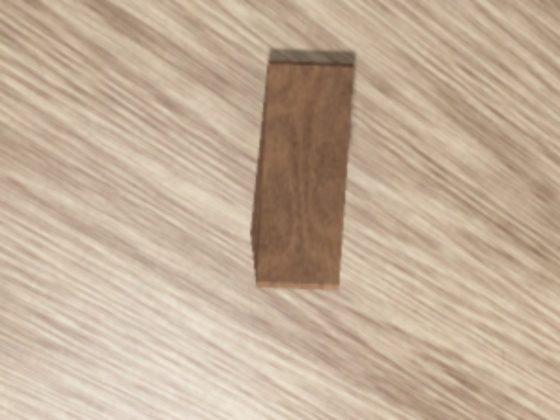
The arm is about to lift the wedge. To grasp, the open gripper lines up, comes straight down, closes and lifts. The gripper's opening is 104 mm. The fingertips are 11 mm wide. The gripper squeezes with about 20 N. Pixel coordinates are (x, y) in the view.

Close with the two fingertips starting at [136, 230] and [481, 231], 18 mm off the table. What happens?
It's held firmly, and lifts cleanly.
